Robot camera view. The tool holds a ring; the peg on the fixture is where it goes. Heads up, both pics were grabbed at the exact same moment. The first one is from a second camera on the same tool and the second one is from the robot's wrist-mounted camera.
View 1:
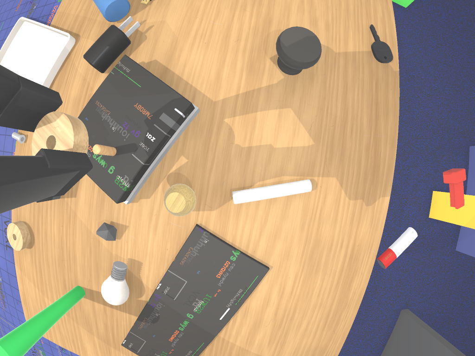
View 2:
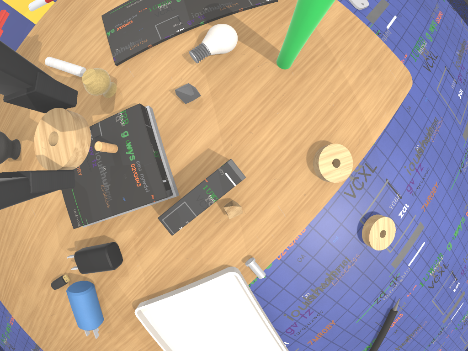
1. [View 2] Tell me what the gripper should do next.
It's lined up and straight, so push it straight on.
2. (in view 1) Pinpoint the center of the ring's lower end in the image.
(66, 145)
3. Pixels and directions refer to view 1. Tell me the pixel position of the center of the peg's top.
(96, 149)
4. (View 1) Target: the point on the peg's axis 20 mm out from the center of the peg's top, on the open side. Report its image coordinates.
(79, 146)
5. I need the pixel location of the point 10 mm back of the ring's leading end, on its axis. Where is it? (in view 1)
(55, 143)
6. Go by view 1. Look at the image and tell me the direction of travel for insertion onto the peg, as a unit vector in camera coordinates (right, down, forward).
[-0.02, -0.03, 1.00]
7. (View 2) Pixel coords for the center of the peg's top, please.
(97, 146)
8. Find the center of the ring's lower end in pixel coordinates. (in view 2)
(68, 141)
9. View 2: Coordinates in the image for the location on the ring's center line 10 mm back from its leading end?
(58, 139)
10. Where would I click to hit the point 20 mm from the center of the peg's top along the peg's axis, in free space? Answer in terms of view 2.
(81, 143)
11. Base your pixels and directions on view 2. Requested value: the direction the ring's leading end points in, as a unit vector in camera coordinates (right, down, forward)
[-0.01, -0.03, 1.00]
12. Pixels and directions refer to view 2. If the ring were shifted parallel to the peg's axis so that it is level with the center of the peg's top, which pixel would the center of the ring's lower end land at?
(97, 146)
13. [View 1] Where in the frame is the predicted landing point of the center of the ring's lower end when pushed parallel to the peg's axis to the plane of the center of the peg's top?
(95, 149)
